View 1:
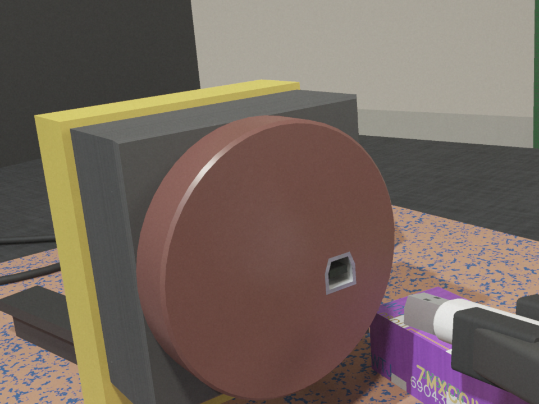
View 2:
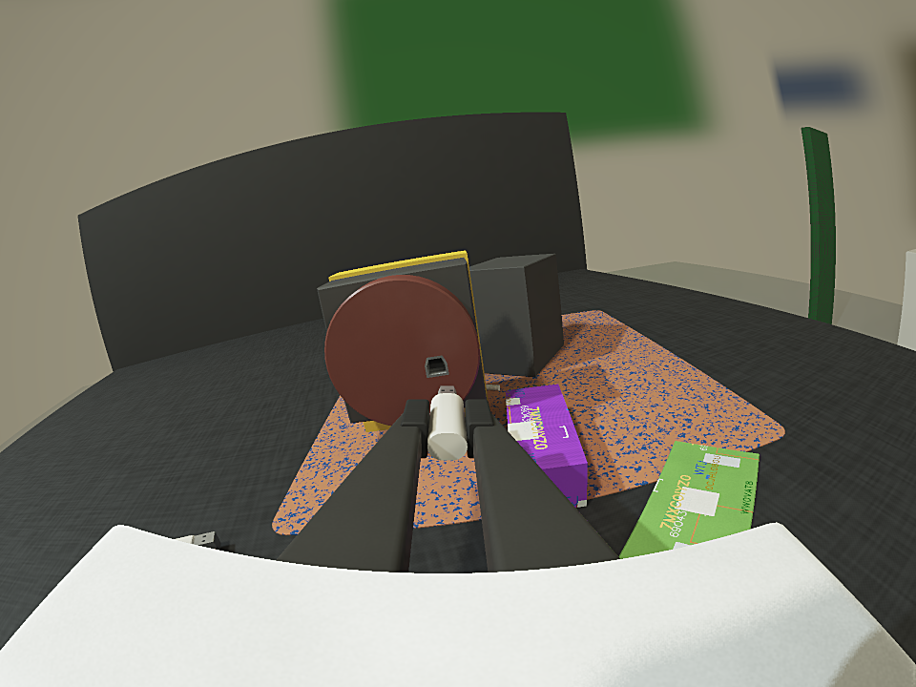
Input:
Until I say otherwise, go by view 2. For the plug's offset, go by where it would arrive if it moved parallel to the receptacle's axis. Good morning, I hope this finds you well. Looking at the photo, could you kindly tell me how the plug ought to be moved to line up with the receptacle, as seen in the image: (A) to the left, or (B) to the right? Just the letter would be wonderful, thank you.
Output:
A

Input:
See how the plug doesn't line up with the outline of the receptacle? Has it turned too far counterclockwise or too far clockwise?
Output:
clockwise

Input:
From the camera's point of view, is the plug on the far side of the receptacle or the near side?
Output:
The far side

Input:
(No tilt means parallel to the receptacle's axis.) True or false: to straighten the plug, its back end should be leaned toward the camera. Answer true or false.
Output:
false
